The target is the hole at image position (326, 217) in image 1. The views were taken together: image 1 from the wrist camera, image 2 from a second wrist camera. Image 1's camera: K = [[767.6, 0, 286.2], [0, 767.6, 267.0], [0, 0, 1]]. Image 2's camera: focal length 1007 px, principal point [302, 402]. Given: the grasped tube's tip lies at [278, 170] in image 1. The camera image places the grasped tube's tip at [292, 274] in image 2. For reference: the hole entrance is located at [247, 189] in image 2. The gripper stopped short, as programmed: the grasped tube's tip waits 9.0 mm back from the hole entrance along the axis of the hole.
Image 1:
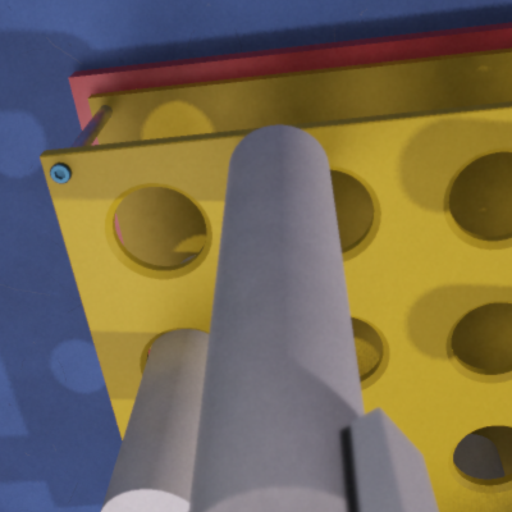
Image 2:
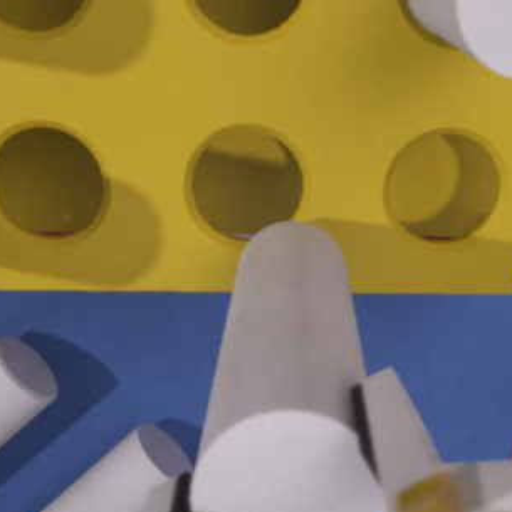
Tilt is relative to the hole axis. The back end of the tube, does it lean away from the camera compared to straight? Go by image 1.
Yes
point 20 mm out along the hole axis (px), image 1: [327, 247]
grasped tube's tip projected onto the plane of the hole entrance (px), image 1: [279, 159]
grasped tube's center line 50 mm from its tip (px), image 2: [291, 333]
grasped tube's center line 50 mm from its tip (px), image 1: [280, 265]
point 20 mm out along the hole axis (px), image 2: [246, 208]
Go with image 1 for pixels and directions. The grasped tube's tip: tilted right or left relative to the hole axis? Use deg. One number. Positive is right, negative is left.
-2
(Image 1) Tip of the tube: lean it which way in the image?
Right
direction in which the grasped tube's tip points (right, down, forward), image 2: [-0.01, -0.38, 0.93]
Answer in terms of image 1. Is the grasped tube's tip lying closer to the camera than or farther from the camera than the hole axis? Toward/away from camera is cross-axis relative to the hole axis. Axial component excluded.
closer
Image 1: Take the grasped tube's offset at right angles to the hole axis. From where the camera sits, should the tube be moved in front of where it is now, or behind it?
behind
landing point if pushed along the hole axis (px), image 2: [291, 263]
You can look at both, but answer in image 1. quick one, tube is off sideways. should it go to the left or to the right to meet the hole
to the right
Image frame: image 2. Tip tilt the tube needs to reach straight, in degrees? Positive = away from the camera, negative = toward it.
-3°
